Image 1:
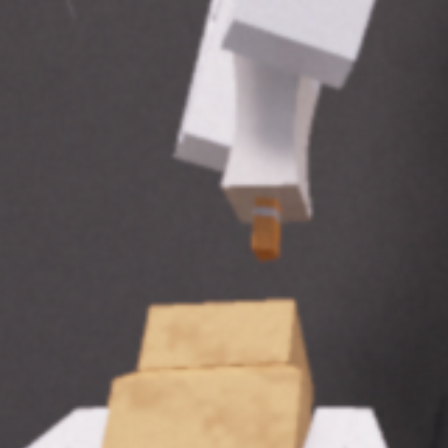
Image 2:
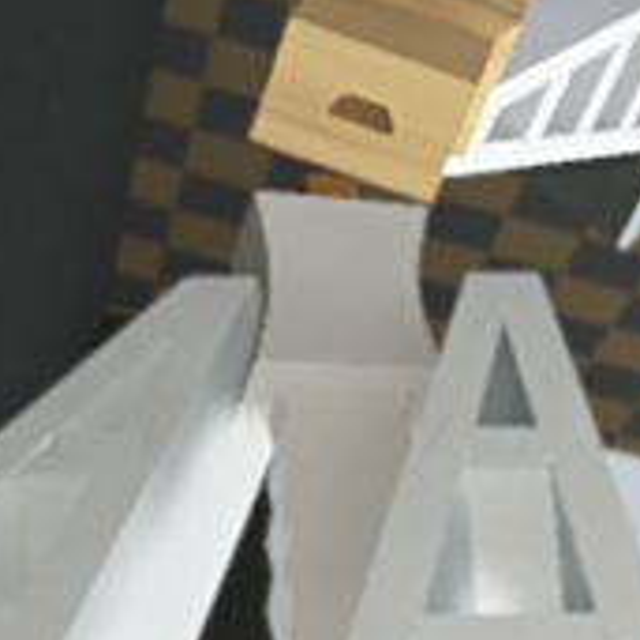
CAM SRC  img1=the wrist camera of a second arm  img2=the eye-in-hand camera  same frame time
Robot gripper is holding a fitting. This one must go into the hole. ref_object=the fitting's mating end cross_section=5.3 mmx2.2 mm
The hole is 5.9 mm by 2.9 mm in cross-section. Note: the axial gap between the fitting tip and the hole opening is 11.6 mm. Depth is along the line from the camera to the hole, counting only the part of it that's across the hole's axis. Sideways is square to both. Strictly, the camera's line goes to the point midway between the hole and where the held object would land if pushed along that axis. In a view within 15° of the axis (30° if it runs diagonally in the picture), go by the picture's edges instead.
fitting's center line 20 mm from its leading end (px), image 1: (275, 84)
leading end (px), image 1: (265, 254)
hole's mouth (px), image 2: (363, 112)
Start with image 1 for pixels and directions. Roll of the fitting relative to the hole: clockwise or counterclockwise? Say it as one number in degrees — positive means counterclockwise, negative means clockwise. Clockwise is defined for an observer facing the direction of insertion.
1
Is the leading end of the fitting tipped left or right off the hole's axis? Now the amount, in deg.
right, 4 deg
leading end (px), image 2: (327, 184)
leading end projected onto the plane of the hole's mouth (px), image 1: (254, 349)
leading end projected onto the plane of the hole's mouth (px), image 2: (368, 96)
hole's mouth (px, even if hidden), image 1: (235, 350)
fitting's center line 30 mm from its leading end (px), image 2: (345, 523)
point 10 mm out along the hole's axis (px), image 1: (246, 267)
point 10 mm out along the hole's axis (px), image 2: (327, 188)
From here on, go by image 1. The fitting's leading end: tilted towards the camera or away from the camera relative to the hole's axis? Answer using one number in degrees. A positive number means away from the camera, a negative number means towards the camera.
19
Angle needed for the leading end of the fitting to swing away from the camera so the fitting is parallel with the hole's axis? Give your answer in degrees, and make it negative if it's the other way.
-19
